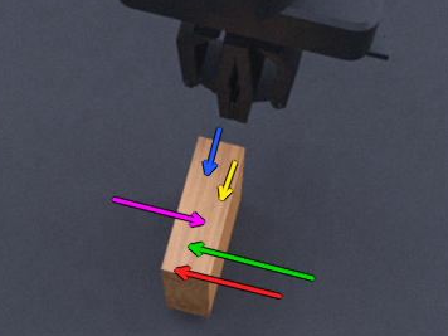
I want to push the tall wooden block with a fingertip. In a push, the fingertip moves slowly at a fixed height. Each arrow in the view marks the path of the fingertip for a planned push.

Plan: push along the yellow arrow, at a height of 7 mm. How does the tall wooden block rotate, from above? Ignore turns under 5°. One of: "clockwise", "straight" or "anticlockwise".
straight
